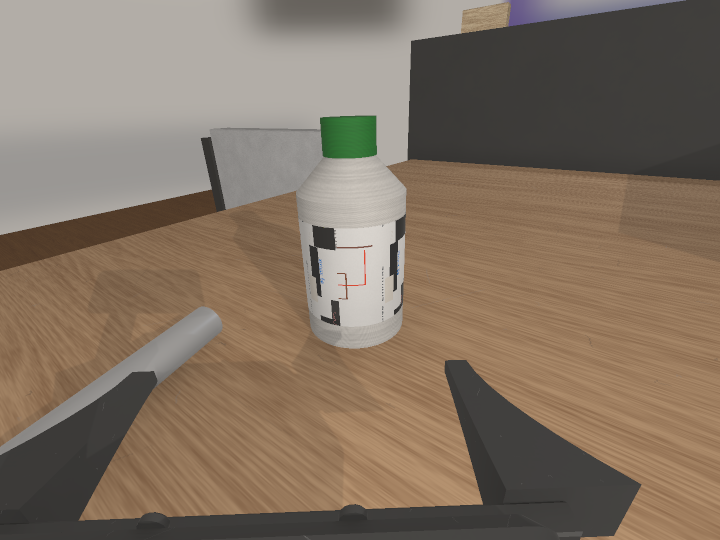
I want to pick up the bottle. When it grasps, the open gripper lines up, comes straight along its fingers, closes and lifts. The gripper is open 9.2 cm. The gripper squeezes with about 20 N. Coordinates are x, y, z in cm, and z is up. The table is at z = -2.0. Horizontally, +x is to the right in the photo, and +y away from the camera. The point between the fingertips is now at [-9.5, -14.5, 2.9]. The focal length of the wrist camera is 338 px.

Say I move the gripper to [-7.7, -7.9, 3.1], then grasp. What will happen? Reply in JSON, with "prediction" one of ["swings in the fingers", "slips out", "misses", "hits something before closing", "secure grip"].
{"prediction": "misses"}

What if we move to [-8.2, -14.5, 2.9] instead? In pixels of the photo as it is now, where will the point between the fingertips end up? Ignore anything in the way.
[342, 369]

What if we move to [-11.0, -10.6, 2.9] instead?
[279, 306]
